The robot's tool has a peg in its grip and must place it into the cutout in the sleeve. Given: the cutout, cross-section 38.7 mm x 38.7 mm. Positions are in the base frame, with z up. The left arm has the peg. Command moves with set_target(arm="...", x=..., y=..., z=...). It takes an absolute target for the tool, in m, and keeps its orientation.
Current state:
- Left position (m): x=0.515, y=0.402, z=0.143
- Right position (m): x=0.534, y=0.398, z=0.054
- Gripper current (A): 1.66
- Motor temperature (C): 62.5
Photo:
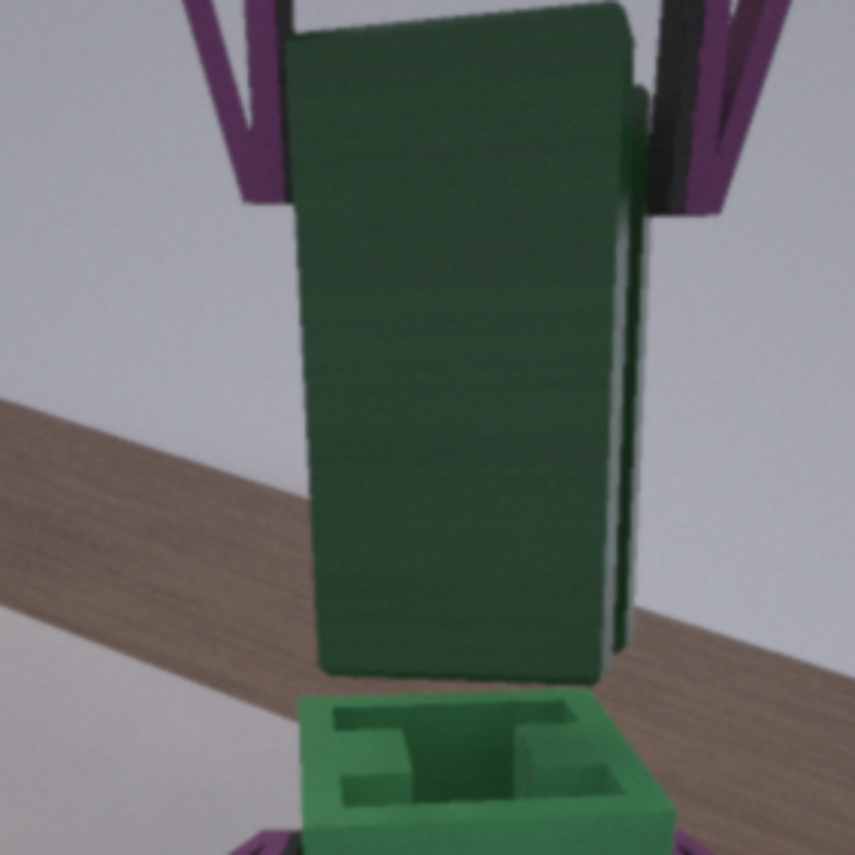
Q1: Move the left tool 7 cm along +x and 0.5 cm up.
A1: set_target(arm="left", x=0.585, y=0.402, z=0.148)
